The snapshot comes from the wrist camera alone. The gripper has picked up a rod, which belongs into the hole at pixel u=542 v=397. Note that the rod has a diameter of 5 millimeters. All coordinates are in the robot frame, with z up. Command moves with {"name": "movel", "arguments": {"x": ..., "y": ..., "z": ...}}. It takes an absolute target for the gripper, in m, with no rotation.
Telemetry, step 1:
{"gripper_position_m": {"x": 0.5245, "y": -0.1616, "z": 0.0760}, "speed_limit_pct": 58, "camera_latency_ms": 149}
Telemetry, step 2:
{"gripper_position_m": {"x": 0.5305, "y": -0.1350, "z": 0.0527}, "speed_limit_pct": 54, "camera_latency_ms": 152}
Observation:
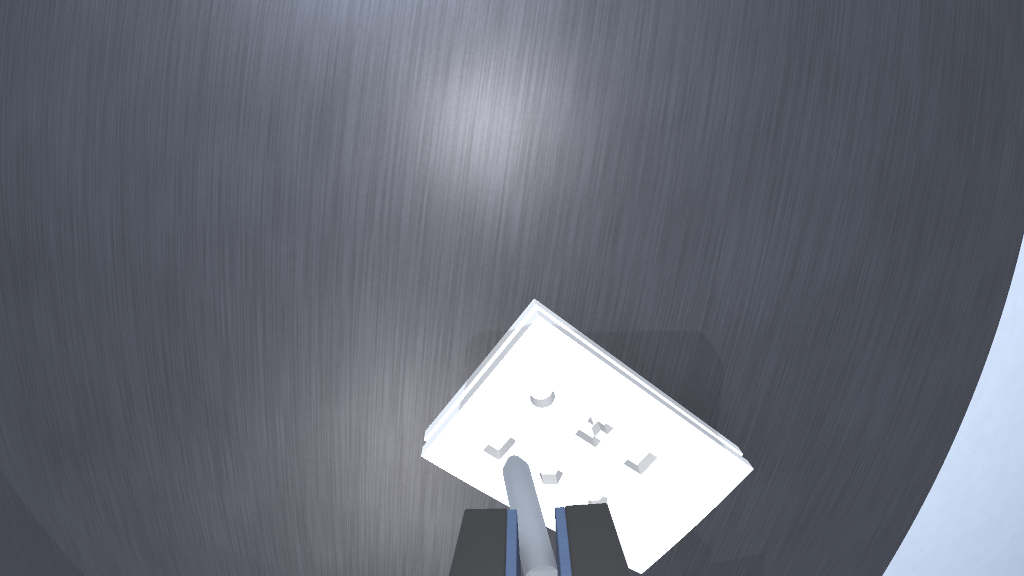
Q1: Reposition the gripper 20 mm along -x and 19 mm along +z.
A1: {"name": "movel", "arguments": {"x": 0.5105, "y": -0.1350, "z": 0.0717}}
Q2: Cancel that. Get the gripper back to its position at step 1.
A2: {"name": "movel", "arguments": {"x": 0.5245, "y": -0.1616, "z": 0.0760}}
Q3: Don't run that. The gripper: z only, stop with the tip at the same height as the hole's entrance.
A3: {"name": "movel", "arguments": {"x": 0.5305, "y": -0.1350, "z": 0.0355}}
